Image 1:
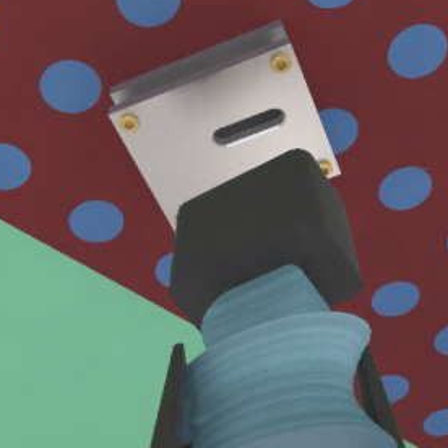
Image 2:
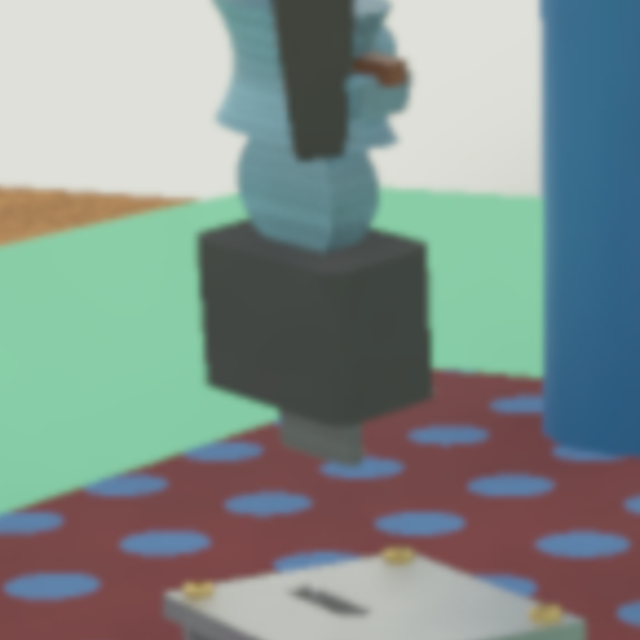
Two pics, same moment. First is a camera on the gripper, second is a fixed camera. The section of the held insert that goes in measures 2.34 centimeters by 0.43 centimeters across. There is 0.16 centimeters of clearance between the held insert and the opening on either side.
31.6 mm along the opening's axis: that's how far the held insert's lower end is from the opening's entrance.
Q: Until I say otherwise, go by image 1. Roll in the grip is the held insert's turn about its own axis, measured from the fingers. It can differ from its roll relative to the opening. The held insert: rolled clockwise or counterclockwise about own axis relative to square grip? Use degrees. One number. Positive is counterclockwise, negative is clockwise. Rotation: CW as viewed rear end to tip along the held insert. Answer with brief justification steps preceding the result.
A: Across its tip, its midline runs from (228, 196) to (288, 167)
Square in the fingers, that would run from (223, 183) to (293, 180)
So it's rolled about 28° counterclockwise
Answer: +28
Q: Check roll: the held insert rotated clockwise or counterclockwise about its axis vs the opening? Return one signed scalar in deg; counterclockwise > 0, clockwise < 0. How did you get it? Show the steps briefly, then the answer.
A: Across its tip, its midline runs from (228, 196) to (288, 167)
Matched to the opening, that would run from (225, 191) to (291, 172)
So it's rolled about 11° counterclockwise
Answer: +11
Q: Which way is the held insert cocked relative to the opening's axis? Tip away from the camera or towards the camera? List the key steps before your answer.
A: If it were straight, the held insert would be seen about 39° from end-on
It's seen about 36° from end-on
Its rear end leans 39 - 36 = 3° towards the camera, so its tip points away from the camera
Answer: away
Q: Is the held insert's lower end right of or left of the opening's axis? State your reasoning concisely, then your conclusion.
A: Tip at (258, 182), opening at (248, 128)
Gap along the axis ≈ 31.6 mm
Pushed straight in, it lands at (244, 125)
Its miss has a component of 3.6 px left
Scale that way ≈ 2.82 px/mm
Offset = 3.6 / 2.82 = 1.3 mm
Answer: left
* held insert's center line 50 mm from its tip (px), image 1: (264, 303)
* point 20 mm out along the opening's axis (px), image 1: (257, 162)
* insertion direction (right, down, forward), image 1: [-0.06, -0.47, 0.88]
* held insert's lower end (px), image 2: (321, 453)
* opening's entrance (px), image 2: (329, 600)
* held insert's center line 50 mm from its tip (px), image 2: (308, 215)
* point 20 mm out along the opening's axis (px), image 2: (327, 506)
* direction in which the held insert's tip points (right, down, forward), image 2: [0.07, 0.91, 0.41]
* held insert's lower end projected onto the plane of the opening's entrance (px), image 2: (325, 602)
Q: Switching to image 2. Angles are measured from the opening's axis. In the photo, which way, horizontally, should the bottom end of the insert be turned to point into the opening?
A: Left
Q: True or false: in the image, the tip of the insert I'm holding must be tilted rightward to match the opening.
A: False
